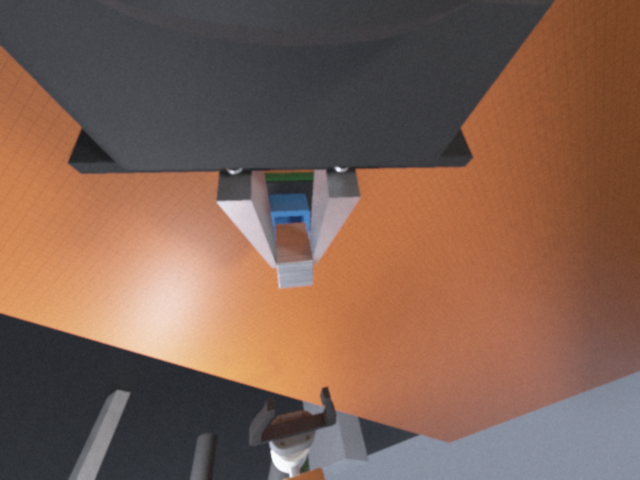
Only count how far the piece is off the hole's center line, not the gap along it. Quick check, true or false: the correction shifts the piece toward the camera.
False
